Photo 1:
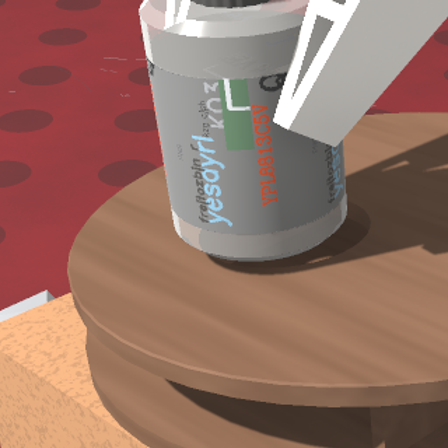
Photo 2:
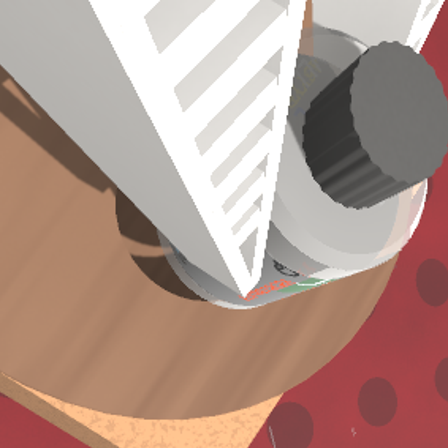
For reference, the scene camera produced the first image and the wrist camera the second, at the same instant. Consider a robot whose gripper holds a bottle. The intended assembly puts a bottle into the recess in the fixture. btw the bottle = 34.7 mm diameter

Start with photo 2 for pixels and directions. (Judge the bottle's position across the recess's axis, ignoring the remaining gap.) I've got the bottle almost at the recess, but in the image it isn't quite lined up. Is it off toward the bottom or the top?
bottom
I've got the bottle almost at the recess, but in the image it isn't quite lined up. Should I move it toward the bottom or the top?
top
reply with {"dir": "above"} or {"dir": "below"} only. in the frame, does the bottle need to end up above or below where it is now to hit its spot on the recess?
{"dir": "above"}
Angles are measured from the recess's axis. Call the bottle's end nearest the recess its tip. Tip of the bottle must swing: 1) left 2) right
2
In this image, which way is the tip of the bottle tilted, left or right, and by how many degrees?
Left, 4 degrees
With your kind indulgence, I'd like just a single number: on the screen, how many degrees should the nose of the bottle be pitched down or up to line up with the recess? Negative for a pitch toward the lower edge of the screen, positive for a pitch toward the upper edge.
+3°
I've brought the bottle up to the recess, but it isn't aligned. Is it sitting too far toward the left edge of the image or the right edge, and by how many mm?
The right edge, 5.9 mm
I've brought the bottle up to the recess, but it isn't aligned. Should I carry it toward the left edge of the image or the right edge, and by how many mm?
The left edge, 5.9 mm
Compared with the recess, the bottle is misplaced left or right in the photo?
Right
